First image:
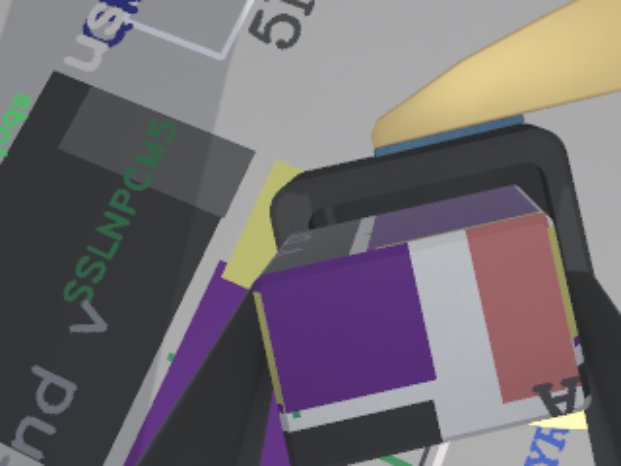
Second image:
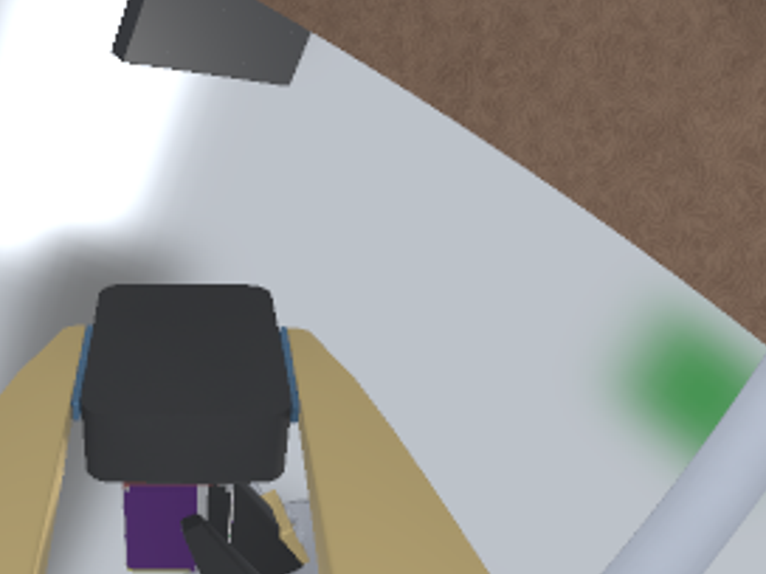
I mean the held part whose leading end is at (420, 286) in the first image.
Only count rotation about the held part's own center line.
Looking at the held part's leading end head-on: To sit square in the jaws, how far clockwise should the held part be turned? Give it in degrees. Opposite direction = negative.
-11.4
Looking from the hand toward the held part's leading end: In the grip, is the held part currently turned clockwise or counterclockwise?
Counterclockwise
